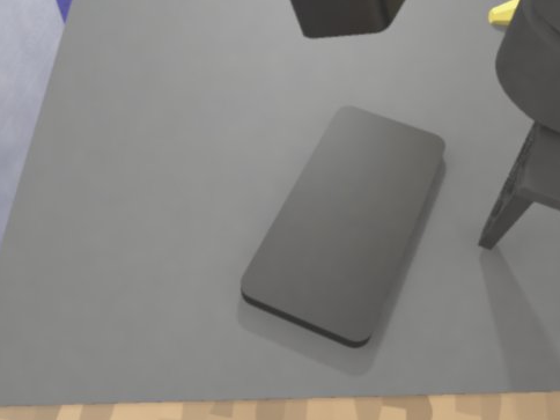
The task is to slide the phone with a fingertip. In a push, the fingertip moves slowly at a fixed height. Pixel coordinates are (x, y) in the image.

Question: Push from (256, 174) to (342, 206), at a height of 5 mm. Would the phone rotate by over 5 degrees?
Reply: No
